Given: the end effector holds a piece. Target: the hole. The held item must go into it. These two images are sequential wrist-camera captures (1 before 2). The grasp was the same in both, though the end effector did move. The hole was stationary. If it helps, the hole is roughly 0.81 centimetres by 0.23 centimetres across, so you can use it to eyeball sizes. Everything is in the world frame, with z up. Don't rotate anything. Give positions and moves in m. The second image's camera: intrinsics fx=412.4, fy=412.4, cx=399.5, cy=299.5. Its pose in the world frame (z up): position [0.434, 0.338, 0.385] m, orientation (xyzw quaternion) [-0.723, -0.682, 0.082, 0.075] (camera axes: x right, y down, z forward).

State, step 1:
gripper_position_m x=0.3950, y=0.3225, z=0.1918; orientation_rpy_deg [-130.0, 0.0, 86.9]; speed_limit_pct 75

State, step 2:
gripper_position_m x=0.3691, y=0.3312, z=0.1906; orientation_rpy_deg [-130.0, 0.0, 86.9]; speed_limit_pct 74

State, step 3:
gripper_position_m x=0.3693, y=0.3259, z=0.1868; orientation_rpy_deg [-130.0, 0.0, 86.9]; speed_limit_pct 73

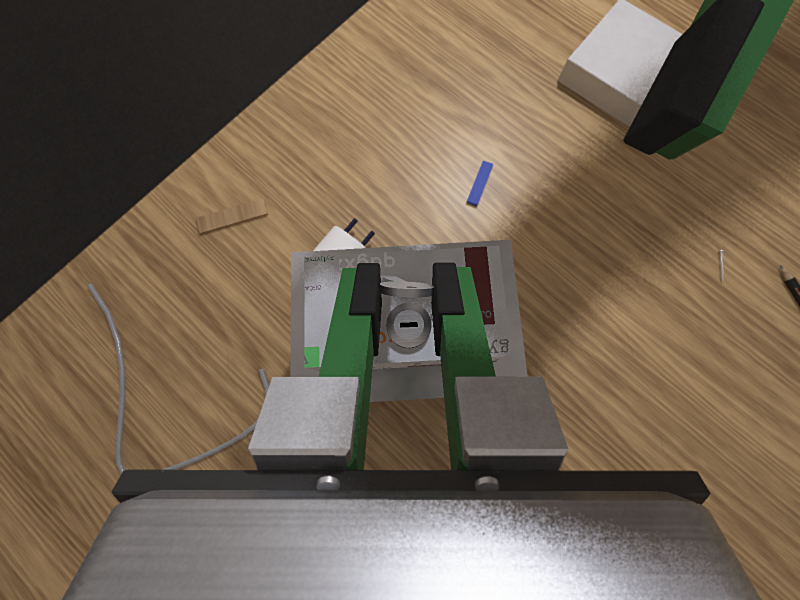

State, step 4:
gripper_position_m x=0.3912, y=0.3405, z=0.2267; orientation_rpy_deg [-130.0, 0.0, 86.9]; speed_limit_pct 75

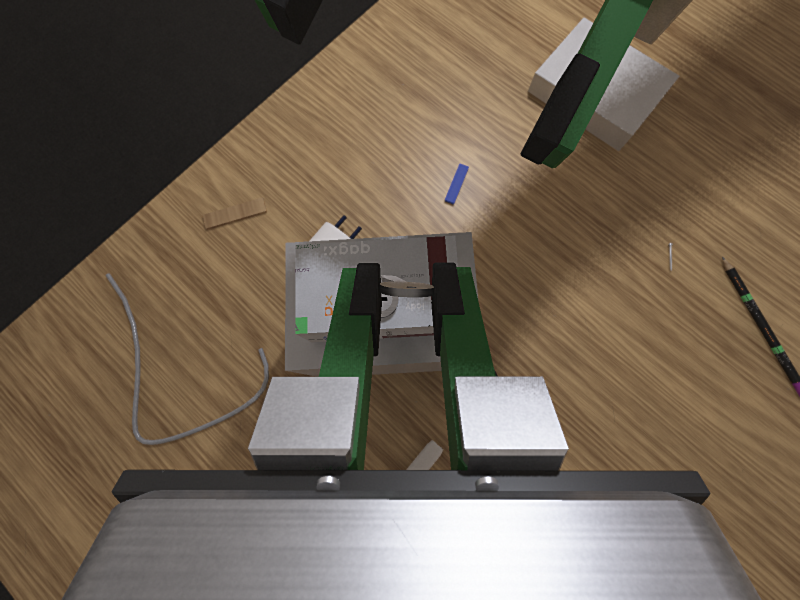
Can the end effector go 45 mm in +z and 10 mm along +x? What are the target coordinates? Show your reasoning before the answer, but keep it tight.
Now at x=0.3912, y=0.3405, z=0.2267
Move by x=0.0100, y=0.0000, z=0.0450
x: 0.3912 + 0.0100 = 0.4012
y: 0.3405 + 0.0000 = 0.3405
z: 0.2267 + 0.0450 = 0.2717
So: x=0.4012, y=0.3405, z=0.2717

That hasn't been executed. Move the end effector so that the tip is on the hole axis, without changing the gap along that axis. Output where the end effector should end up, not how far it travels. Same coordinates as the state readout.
x=0.3915, y=0.3350, z=0.2267

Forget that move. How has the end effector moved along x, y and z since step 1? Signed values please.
x=-0.0038, y=0.0180, z=0.0349
